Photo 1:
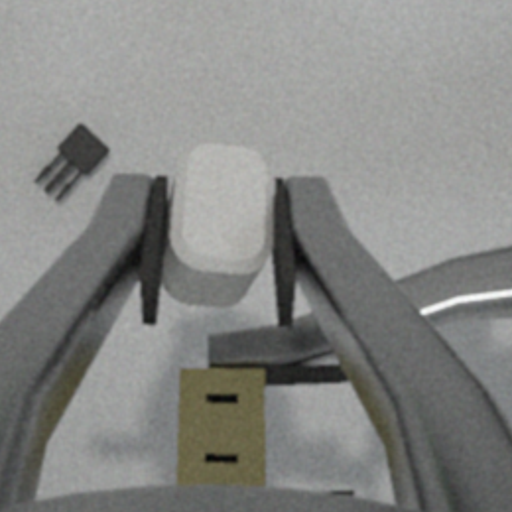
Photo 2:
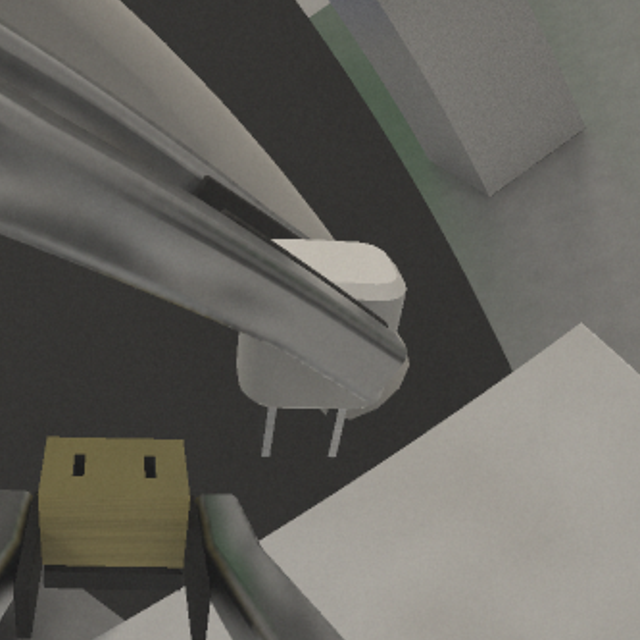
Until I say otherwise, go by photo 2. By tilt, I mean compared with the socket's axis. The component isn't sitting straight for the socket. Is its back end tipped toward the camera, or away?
Toward
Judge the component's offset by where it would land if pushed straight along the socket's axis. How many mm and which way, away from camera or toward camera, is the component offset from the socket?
11.1 mm away from the camera.
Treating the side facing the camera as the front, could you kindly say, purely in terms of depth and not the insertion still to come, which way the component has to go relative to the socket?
Toward the front
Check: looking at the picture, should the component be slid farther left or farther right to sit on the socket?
Farther left
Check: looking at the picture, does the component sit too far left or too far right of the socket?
Too far right
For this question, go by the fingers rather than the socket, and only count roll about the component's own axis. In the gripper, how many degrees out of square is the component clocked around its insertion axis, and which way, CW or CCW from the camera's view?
3° CW
